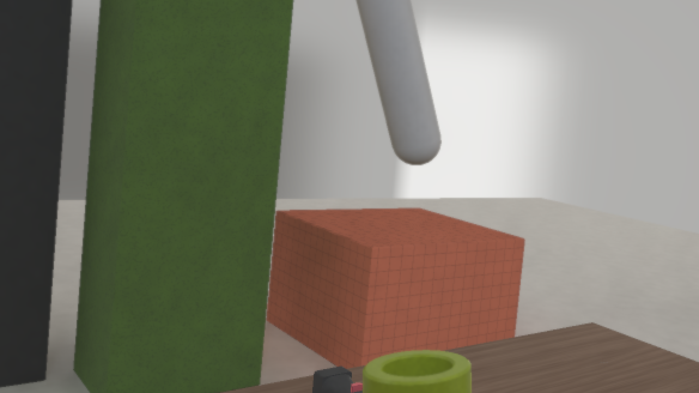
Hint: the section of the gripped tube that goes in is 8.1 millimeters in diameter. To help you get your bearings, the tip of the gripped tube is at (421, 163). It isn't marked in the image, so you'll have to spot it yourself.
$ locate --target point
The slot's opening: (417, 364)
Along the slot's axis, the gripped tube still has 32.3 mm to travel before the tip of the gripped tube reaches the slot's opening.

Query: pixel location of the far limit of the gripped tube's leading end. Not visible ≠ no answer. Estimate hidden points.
(421, 160)

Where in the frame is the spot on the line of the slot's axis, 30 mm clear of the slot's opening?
(417, 178)

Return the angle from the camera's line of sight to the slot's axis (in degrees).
73°

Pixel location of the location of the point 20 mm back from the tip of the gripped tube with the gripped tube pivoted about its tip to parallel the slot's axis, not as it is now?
(421, 42)

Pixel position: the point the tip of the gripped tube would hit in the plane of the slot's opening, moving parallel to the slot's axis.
(422, 358)

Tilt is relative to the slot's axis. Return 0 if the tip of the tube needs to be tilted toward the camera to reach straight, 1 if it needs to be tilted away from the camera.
0

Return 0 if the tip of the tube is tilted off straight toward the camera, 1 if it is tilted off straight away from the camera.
1

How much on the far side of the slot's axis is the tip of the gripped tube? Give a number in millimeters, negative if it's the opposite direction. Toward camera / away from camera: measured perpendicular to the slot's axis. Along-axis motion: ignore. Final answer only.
3.4

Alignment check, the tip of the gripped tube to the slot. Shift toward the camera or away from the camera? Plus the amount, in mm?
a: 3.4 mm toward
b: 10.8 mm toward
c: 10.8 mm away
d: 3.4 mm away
a
